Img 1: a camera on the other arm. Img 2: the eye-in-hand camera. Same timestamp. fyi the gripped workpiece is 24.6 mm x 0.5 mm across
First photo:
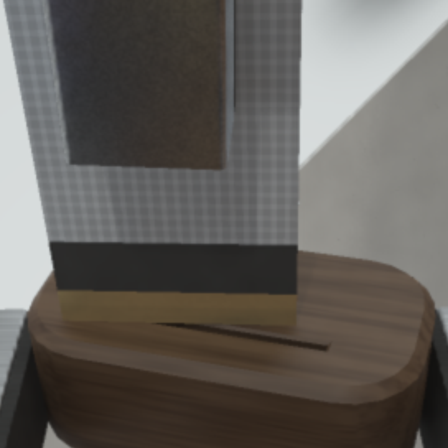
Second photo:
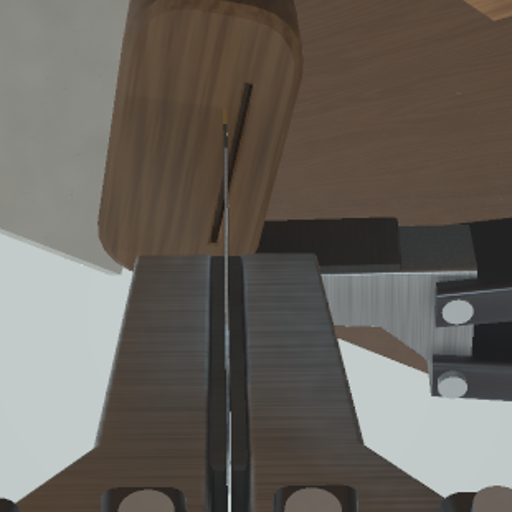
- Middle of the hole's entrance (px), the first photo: [208, 327]
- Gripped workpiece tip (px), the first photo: [178, 321]
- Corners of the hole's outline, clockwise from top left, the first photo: [99, 306], [327, 343], [325, 349], [95, 312]
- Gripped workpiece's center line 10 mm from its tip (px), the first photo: [171, 242]
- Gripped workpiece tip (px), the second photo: [226, 190]
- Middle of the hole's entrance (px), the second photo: [230, 169]
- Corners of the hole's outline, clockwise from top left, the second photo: [245, 85], [252, 86], [216, 243], [210, 242]
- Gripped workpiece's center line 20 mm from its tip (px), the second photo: [226, 277]
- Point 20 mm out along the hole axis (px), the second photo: [232, 255]
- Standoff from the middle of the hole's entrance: 0.2 mm
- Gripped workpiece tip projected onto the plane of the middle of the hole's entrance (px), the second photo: [226, 189]
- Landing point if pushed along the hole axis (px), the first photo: [178, 323]

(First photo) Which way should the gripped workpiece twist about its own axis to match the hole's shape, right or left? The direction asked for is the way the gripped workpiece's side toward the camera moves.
Left

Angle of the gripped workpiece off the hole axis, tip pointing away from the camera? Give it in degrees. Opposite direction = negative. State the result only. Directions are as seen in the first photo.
-0.3

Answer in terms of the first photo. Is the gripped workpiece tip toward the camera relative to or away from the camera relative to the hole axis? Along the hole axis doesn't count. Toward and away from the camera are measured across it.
Away

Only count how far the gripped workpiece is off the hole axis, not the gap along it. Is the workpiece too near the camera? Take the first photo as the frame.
No

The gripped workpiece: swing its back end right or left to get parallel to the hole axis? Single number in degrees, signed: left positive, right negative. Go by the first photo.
-0.2

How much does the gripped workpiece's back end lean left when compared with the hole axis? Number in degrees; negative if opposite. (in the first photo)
0.2

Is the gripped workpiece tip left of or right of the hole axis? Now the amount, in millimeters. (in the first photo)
Left, 3.1 mm

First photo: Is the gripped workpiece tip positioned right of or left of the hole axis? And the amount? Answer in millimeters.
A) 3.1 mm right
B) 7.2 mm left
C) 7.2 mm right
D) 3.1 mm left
D
